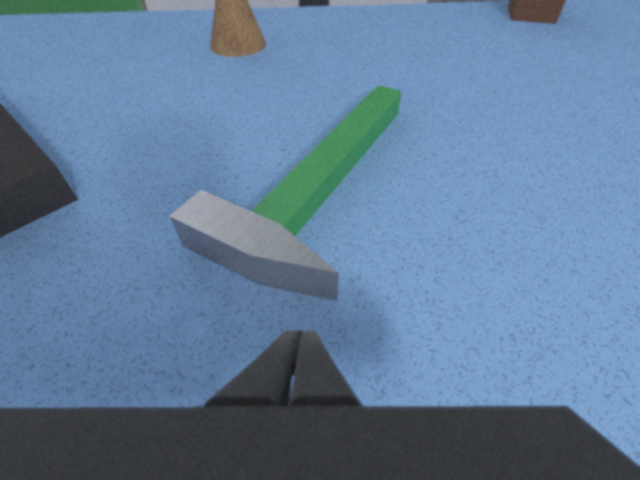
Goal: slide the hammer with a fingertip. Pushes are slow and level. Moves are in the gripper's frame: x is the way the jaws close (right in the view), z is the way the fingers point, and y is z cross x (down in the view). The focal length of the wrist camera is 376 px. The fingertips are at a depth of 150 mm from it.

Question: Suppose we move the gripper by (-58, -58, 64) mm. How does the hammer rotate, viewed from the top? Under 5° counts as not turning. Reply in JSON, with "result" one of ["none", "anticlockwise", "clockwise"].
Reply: {"result": "clockwise"}

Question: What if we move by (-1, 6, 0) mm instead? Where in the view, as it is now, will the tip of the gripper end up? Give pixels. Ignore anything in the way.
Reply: (297, 350)

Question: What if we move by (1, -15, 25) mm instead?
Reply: (305, 283)
